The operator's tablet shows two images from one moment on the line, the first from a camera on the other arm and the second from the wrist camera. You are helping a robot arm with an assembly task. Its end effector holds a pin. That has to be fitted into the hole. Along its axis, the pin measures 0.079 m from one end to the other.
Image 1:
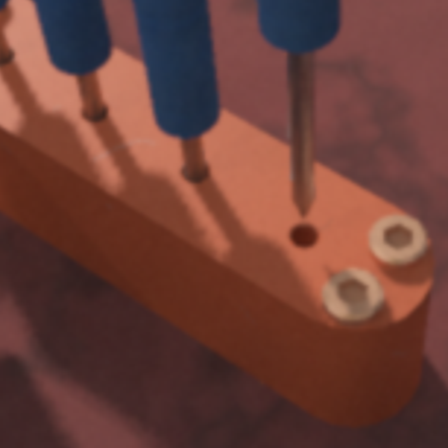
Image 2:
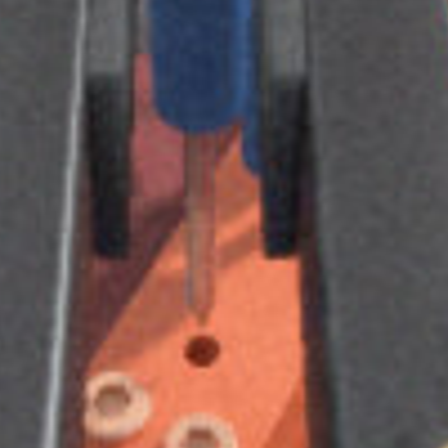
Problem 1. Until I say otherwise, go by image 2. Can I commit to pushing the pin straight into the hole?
Yes. It's lined up and straight, so push it straight in.
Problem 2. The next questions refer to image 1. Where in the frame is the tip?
(303, 217)
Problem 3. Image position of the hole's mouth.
(304, 235)
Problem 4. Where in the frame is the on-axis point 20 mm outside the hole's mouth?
(300, 112)
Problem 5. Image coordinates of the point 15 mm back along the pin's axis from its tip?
(301, 126)
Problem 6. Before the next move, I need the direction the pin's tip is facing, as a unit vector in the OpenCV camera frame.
[0.02, 0.56, 0.83]
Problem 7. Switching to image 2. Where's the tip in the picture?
(201, 327)
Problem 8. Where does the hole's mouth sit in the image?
(201, 350)
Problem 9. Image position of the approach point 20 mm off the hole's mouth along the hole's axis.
(201, 199)
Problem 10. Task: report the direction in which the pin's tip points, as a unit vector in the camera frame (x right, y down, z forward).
[0.01, 0.78, 0.63]
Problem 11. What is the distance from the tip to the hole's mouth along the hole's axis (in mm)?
3.2 mm
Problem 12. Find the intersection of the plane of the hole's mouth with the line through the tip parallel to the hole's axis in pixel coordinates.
(201, 350)
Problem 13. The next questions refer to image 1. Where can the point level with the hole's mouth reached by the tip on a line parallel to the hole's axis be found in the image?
(304, 235)
